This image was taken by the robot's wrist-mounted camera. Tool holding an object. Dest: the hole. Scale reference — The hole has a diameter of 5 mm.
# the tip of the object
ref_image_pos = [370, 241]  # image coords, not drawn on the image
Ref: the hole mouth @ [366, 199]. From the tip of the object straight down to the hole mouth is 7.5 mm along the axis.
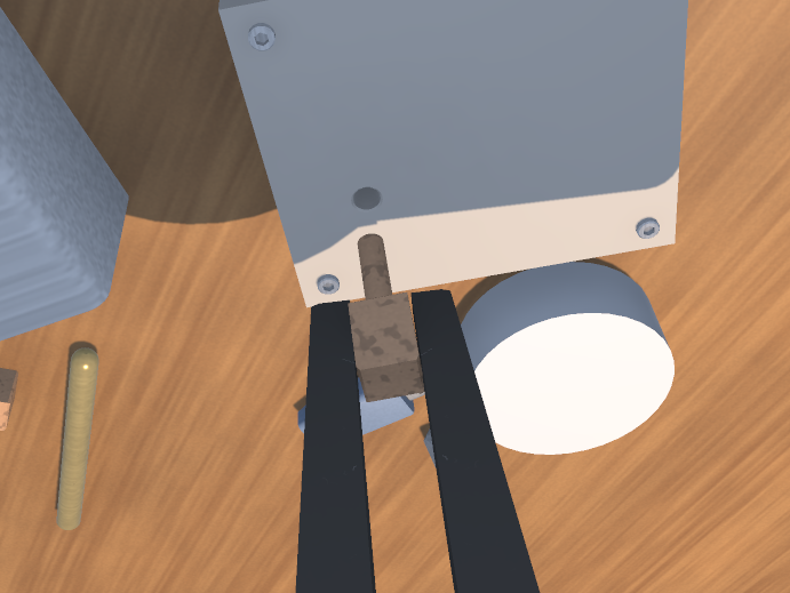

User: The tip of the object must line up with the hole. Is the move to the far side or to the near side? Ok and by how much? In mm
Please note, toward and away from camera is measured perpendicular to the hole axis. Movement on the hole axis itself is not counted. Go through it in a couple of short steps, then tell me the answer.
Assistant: Leading end at [370, 241], hole at [366, 199]
Gap along the axis ≈ 7.5 mm
Pushed straight in, it lands at [367, 215]
Its miss has a component of 16.0 px to the far side
Scale that way ≈ 4.37 px/mm
Offset = 16.0 / 4.37 = 3.7 mm
Answer: 3.7 mm to the near side

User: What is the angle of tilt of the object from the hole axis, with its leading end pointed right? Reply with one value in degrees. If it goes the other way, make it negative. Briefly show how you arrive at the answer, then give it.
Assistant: Leading end at [370, 241]
30 mm back along its center line: [391, 376]
If it were straight, that would be at [383, 363]
The difference has a component of 6.1 px right
At about 6.42 px/mm, that's 6.1 / 6.42 = 1.0 mm
Its back end leans asin(1.0 / 30) = 2° that way, so its leading end points left
Answer: -2

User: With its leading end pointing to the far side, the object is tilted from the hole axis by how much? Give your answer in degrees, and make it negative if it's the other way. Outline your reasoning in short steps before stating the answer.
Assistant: Leading end at [370, 241]
30 mm back along its center line: [391, 376]
If it were straight, that would be at [383, 363]
The difference has a component of 14.6 px to the far side
At about 4.41 px/mm, that's 14.6 / 4.41 = 3.3 mm
Its back end leans asin(3.3 / 30) = 6° that way, so its leading end points to the near side
Answer: -6

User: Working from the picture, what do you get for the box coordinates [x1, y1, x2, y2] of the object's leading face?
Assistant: [357, 232, 383, 250]

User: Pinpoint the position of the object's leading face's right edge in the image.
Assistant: [383, 239]

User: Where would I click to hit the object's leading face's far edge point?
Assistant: [371, 250]

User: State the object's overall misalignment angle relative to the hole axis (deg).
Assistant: 7
